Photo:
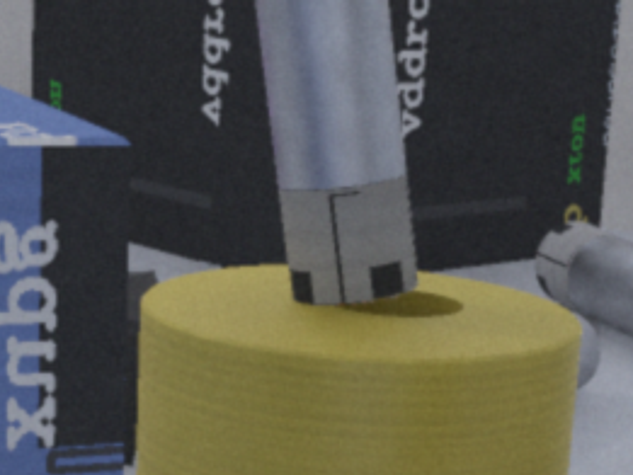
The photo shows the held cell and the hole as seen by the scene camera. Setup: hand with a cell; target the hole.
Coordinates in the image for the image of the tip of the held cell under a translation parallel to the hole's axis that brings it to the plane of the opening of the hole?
[355, 304]
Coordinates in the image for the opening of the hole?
[394, 302]
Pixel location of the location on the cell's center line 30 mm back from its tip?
[331, 81]
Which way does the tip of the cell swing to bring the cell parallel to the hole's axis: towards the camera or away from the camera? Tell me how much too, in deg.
Away, 2 degrees
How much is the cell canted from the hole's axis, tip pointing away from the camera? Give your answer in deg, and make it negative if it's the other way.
-2
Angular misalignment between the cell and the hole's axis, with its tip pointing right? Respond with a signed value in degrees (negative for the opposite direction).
10
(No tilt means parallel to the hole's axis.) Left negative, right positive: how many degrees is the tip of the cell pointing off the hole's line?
10°
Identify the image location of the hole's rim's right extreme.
[463, 306]
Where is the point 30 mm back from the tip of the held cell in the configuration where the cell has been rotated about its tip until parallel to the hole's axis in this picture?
[368, 81]
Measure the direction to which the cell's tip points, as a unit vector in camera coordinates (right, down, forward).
[0.11, 0.94, 0.33]
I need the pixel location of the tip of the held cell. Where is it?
[355, 293]
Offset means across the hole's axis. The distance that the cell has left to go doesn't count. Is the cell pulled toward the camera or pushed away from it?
pulled
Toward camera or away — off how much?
3.5 mm toward the camera.
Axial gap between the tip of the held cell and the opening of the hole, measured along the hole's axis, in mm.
1.6 mm
